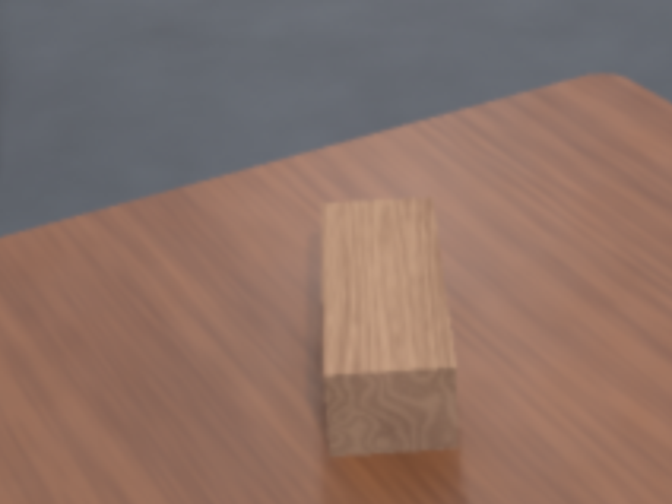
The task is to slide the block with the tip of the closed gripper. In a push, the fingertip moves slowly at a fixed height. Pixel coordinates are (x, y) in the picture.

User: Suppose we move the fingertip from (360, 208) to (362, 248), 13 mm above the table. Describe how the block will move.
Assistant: It slides along with almost no turn.
